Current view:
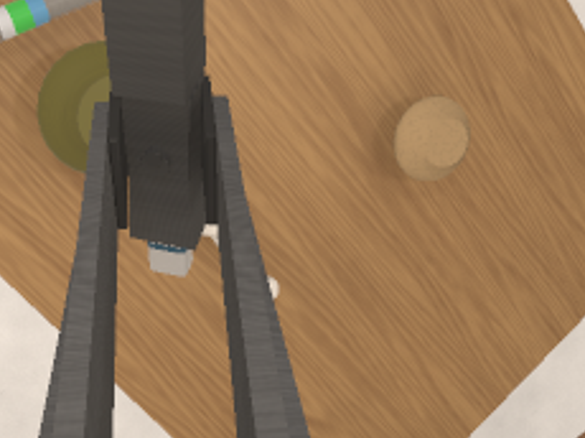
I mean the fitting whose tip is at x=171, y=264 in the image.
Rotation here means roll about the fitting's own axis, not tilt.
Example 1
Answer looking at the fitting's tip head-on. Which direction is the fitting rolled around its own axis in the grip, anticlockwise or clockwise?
anticlockwise
